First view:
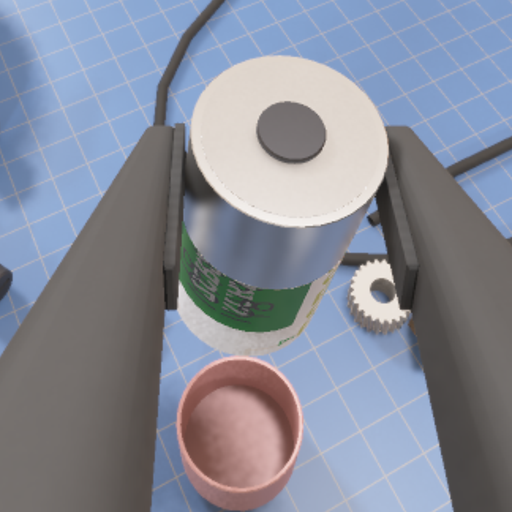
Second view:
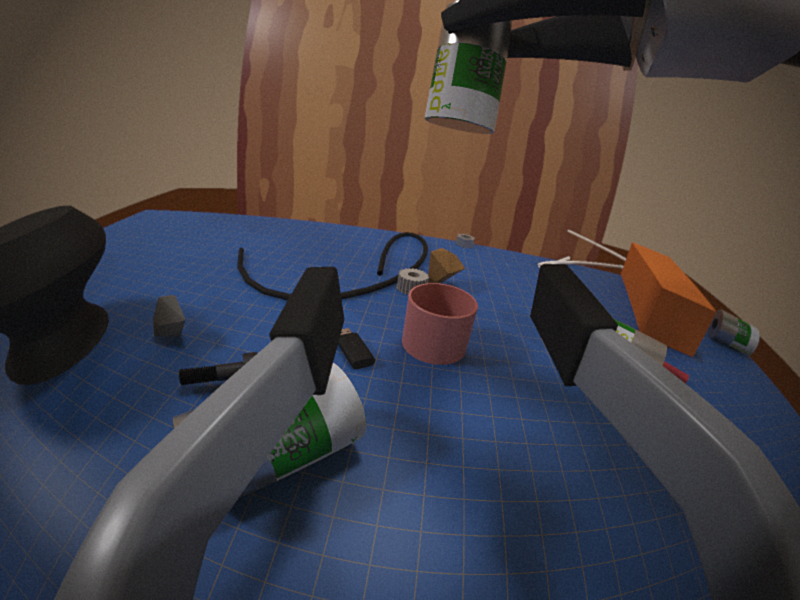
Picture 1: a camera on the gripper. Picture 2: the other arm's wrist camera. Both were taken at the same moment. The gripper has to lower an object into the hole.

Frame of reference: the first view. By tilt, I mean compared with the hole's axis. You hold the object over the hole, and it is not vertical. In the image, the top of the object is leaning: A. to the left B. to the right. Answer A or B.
B

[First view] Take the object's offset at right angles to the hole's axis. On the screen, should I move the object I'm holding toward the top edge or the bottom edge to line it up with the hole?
bottom

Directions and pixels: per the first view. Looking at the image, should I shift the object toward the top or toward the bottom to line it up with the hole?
Shift it toward the bottom of the image.
